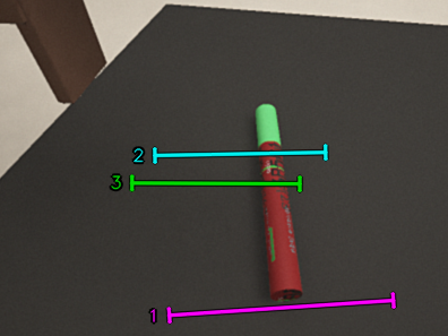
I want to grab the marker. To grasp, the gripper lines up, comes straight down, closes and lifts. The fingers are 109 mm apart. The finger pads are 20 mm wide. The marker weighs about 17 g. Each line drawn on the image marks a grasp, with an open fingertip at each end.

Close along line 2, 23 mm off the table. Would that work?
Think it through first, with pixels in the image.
Open fingertips: (154, 155) and (325, 152)
Way in: clear.
Between the pads: nothing. They close 7 mm short of it.
Answer: No
